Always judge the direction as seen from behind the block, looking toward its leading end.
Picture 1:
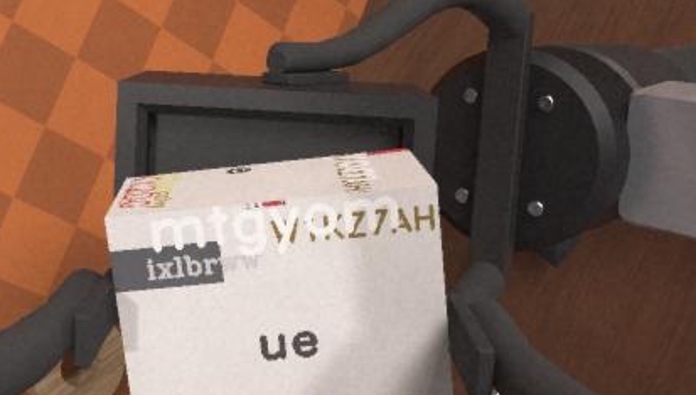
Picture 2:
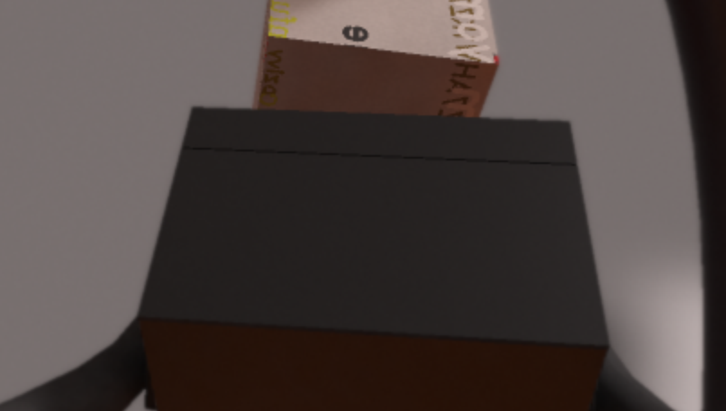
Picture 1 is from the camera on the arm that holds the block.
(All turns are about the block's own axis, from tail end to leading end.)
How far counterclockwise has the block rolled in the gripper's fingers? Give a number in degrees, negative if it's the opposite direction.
9
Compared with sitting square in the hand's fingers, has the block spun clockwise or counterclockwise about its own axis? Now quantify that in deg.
Counterclockwise, 9 deg
